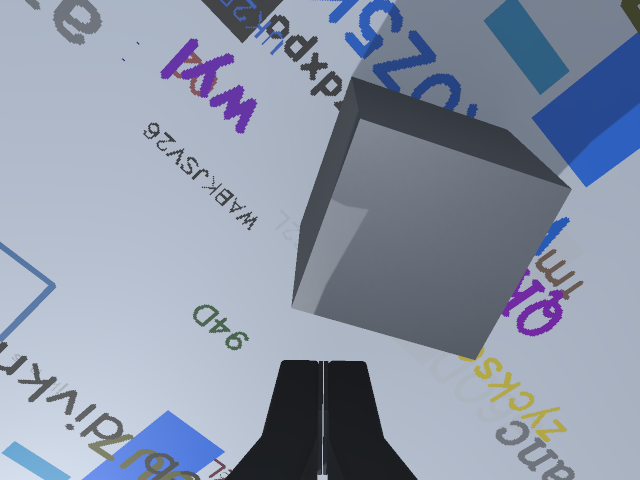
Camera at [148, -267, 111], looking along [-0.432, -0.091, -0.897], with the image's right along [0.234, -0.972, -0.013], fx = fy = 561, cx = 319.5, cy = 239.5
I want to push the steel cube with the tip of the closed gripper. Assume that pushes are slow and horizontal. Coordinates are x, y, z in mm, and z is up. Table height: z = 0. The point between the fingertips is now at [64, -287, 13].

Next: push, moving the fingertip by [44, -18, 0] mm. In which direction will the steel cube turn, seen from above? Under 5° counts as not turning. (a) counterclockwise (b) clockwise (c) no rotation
a

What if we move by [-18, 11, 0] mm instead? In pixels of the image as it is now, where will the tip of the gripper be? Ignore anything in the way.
[259, 439]
